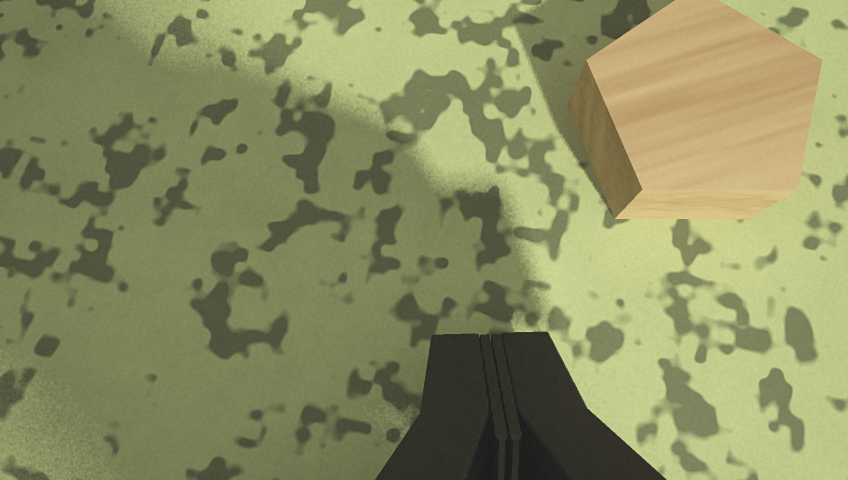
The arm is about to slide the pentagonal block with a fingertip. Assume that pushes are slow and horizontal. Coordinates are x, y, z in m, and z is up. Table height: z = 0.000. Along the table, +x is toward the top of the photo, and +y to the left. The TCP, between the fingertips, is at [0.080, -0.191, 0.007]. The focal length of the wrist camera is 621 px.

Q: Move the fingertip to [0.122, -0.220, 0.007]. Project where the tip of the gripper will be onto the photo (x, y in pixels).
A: [630, 157]

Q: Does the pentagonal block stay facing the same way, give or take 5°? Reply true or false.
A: true
